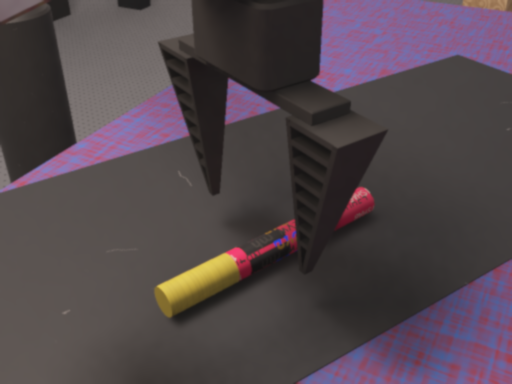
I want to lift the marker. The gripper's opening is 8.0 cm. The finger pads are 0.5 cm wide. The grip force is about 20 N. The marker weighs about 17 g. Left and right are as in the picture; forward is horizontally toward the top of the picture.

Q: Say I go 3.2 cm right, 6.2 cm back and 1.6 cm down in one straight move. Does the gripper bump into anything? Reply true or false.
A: true
